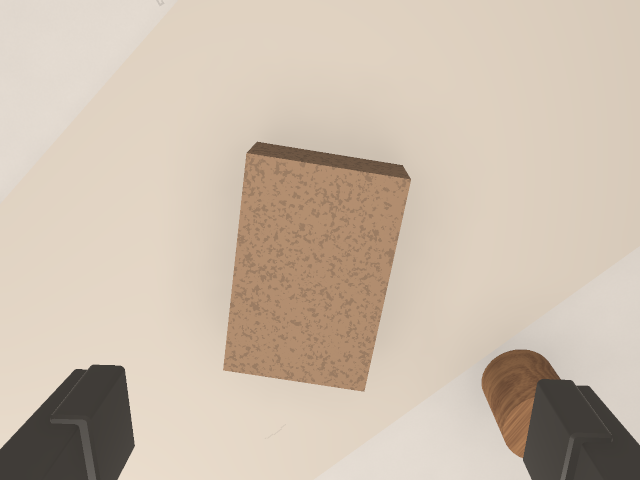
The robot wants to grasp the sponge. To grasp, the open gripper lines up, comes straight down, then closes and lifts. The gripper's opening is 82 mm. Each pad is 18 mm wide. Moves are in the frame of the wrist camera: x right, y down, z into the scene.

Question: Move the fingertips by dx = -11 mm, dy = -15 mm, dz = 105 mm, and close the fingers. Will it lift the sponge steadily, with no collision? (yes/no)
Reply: yes

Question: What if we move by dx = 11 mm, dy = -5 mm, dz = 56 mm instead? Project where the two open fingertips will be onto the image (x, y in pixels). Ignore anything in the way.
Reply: (229, 333) and (489, 341)

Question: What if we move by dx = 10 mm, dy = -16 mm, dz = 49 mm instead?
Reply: (223, 300) and (496, 308)

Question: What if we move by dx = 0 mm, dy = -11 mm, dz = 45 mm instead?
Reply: (186, 320) and (466, 328)

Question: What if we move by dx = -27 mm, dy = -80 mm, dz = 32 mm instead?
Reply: (76, 74) and (380, 80)
